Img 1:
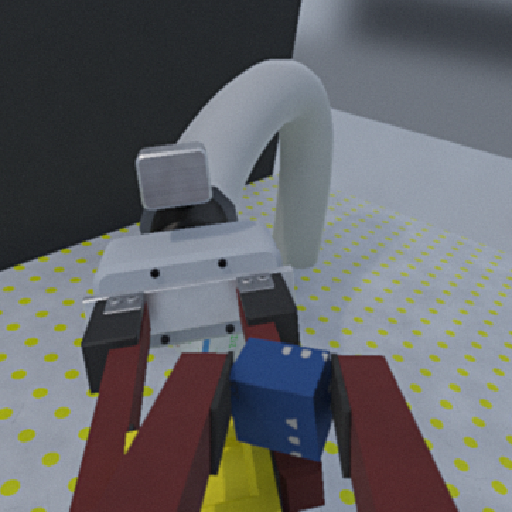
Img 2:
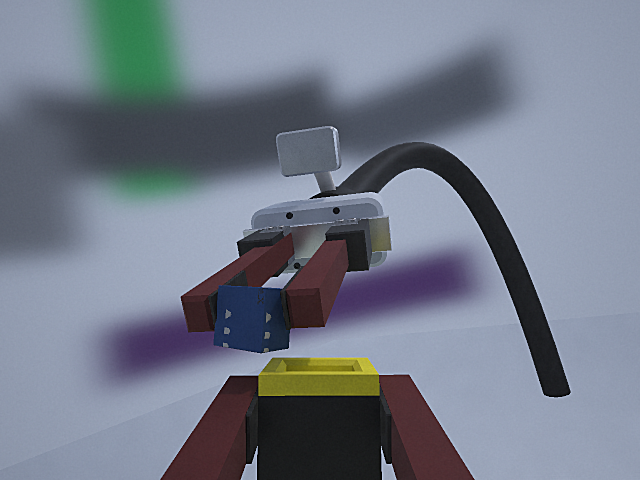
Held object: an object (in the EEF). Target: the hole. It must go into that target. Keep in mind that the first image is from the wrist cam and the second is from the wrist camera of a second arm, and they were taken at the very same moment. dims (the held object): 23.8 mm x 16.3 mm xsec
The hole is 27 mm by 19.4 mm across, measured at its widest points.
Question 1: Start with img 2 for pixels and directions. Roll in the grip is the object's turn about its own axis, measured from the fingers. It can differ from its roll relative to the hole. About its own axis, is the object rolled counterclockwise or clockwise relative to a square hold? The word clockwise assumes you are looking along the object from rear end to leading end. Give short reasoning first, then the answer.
Across its leading end, its midline runs from (228, 343) to (275, 351)
Square in the fingers, that would run from (222, 344) to (280, 349)
So it's rolled about 19° clockwise
Final answer: Clockwise
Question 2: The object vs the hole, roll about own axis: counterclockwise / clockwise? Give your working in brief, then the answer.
Across its leading end, its midline runs from (228, 343) to (275, 351)
Matched to the hole, that would run from (220, 345) to (282, 348)
So it's rolled about 31° clockwise
Final answer: Clockwise
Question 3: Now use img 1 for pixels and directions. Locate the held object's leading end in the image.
(287, 426)
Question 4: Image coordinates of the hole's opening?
(197, 468)
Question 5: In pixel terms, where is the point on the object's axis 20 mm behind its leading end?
(279, 372)
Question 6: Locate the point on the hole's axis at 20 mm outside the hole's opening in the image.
(188, 414)
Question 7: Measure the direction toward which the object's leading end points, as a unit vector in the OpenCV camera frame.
[0.12, 0.92, 0.38]
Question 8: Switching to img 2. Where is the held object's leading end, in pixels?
(251, 347)
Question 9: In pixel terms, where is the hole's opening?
(319, 365)
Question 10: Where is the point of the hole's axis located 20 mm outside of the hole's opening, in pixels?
(319, 311)
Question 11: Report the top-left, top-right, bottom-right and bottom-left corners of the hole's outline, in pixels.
(286, 360), (352, 360), (356, 370), (281, 370)
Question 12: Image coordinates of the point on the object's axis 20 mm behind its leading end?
(255, 294)
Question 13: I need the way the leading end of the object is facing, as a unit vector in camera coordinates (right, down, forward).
[-0.05, 0.99, -0.14]
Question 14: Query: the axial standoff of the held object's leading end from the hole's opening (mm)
7.0 mm
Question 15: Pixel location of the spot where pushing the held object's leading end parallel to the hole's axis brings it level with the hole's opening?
(250, 366)
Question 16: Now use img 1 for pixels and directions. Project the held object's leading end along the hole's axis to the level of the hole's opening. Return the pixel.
(288, 444)
